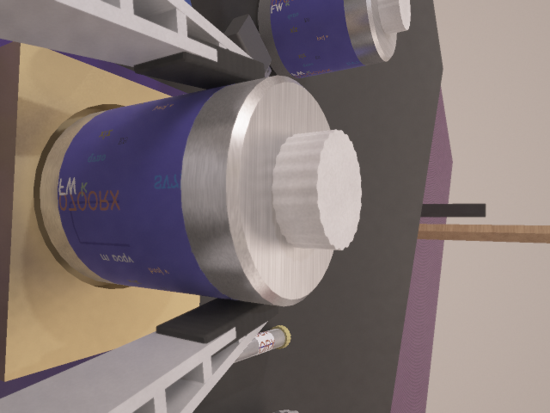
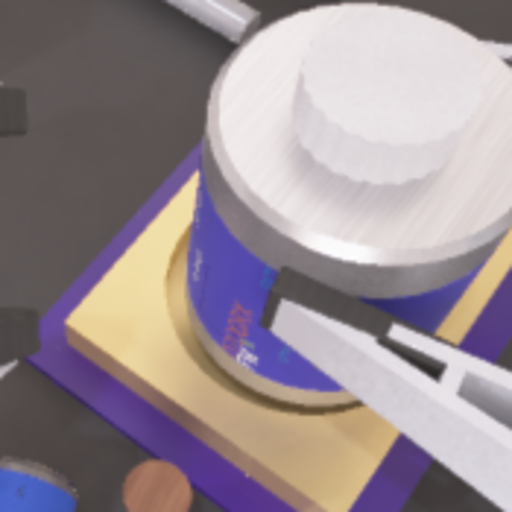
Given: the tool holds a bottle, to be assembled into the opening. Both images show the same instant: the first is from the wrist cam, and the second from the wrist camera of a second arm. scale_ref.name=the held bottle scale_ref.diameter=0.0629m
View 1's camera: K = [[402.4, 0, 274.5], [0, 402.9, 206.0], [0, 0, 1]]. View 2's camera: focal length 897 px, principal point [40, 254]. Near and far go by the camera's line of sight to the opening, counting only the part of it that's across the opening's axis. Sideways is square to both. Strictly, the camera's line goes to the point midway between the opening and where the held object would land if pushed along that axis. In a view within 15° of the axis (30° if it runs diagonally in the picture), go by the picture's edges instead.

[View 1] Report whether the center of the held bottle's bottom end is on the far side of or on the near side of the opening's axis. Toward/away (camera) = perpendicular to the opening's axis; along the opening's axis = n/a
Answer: near side
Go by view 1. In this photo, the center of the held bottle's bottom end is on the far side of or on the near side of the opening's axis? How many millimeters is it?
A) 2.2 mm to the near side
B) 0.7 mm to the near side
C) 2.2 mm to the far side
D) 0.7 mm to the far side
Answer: A
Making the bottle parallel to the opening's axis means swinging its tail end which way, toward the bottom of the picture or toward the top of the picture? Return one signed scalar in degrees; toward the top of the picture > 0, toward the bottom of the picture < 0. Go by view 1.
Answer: -0.1
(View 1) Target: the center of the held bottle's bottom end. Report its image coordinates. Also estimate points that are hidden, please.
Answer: [122, 197]
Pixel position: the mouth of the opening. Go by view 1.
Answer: [126, 196]
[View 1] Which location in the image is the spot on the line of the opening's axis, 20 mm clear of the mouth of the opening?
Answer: [164, 195]
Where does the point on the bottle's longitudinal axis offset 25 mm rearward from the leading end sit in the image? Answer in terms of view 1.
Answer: [170, 195]
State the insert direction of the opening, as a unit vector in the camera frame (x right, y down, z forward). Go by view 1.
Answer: [-0.86, 0.01, 0.51]
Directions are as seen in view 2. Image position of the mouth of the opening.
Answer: [295, 291]
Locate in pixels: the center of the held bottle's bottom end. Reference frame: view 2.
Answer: [304, 294]
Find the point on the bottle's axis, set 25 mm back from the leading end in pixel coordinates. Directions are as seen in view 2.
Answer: [322, 247]
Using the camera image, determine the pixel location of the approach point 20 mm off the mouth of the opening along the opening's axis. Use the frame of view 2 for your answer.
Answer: [310, 254]
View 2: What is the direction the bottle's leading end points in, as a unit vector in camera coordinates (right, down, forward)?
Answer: [0.07, 0.49, 0.87]
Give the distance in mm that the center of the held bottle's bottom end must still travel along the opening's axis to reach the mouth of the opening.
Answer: 0.2 mm
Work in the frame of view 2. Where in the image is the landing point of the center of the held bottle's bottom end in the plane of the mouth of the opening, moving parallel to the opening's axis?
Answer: [303, 295]
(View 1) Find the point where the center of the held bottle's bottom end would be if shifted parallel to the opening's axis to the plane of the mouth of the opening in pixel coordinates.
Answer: [121, 197]
